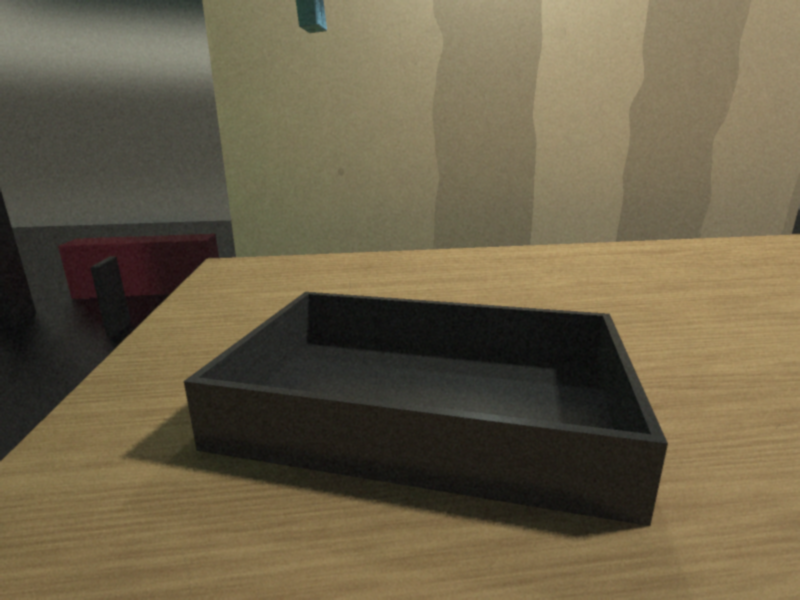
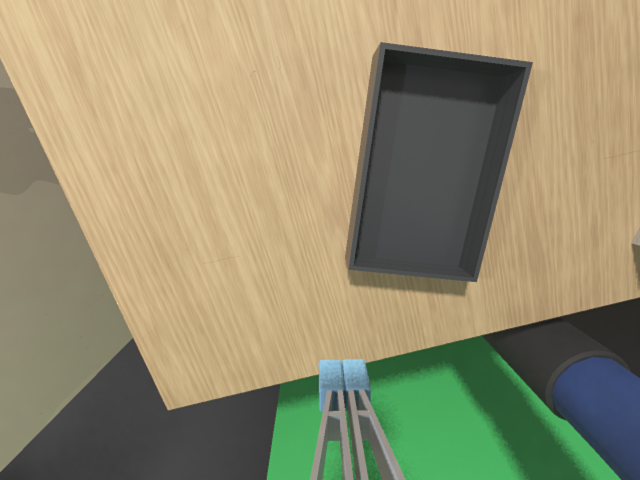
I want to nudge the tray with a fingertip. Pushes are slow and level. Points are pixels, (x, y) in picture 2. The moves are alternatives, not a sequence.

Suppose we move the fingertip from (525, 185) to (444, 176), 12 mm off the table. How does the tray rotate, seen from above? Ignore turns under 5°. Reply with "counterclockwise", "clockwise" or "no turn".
no turn

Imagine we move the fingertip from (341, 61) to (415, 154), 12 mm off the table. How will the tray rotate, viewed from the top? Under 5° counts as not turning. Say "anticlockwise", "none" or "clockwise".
clockwise

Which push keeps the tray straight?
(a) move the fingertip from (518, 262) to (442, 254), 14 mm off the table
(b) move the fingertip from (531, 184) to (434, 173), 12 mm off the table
(b)

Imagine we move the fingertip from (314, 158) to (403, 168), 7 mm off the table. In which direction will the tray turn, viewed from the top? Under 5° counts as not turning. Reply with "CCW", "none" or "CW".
none
